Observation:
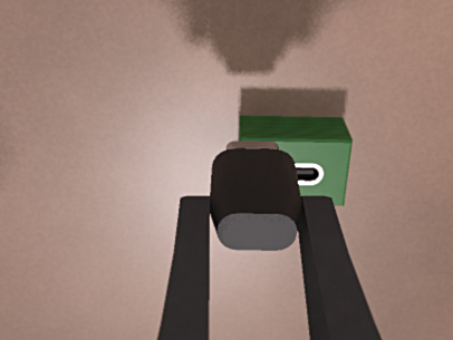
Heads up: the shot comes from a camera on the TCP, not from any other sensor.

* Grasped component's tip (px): [252, 147]
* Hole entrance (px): [294, 173]
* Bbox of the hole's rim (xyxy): [269, 166, 319, 181]
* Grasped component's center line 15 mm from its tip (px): [254, 194]
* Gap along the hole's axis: 4.8 mm
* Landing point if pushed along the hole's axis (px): [250, 135]

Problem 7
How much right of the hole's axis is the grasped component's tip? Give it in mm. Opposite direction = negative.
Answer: -5.9

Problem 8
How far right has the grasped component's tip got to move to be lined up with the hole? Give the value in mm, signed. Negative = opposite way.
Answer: 5.9

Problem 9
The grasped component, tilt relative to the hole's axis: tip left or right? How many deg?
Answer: 2 degrees right

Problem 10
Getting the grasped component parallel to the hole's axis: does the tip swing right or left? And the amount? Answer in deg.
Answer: 2 degrees left

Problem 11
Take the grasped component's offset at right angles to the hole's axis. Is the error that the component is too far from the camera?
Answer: No

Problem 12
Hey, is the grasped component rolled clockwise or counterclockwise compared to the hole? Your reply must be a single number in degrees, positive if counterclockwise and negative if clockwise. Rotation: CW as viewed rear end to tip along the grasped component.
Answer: 1

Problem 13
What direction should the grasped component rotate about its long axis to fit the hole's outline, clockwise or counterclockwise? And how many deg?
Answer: 1 degree clockwise
